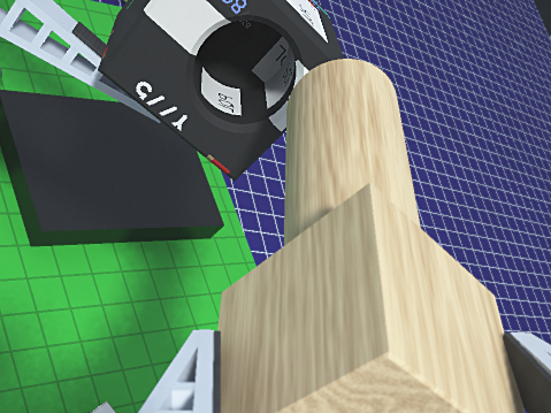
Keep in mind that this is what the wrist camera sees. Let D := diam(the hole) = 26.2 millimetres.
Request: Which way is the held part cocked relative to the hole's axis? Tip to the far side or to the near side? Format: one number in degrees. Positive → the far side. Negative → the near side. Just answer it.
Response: -5
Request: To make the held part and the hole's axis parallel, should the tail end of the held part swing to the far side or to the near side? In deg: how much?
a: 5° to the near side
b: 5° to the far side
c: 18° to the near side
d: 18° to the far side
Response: a
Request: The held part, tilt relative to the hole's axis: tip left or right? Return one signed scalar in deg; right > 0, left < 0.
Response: 6
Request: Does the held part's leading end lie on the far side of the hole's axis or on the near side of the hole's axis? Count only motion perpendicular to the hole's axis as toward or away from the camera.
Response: far side
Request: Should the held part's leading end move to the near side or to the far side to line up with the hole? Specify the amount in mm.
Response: 7.8 mm to the near side
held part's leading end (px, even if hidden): [340, 107]
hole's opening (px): [244, 77]
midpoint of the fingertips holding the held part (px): [359, 351]
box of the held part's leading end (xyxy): [295, 63, 387, 146]
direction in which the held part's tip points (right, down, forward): [0.08, -0.76, 0.65]
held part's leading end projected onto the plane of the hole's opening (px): [334, 86]
